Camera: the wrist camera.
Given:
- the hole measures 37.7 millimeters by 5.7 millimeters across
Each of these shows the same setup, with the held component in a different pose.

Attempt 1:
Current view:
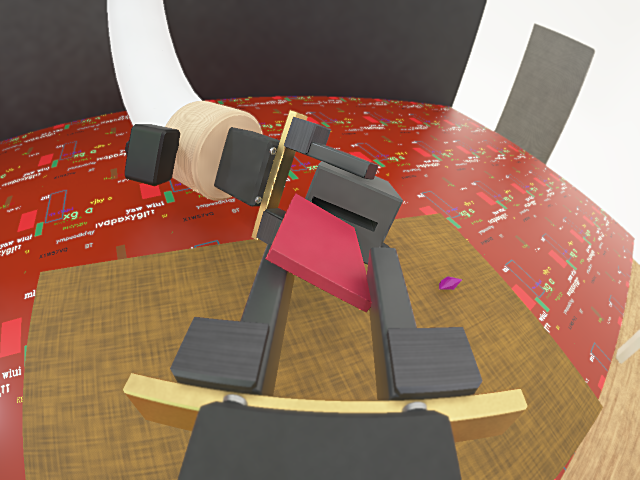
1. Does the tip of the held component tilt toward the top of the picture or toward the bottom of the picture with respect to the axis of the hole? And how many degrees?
1.0° up

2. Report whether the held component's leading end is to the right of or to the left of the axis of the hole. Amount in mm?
10.9 mm left

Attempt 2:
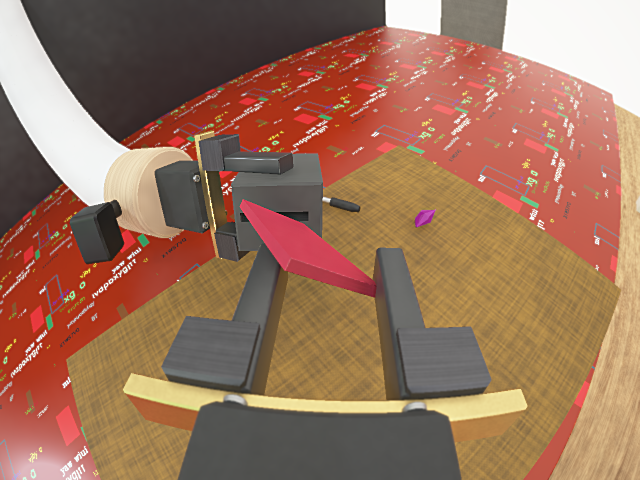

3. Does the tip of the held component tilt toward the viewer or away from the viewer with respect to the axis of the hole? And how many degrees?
12.6° away

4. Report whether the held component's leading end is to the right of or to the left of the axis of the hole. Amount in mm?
1.0 mm left

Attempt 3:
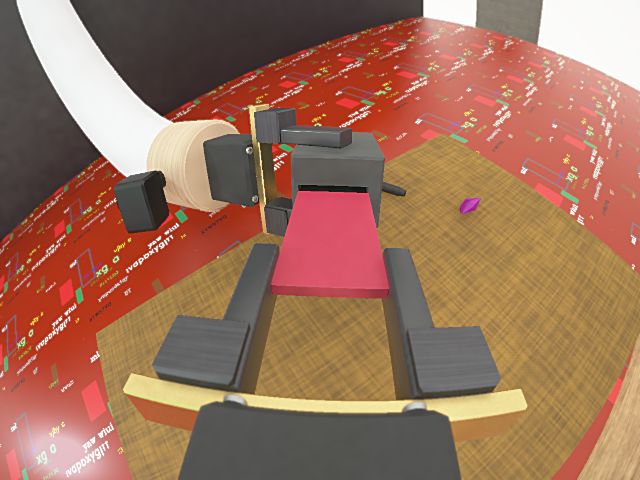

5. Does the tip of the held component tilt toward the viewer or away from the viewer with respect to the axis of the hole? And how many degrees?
0.0°

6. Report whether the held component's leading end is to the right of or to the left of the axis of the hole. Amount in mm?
0.0 mm
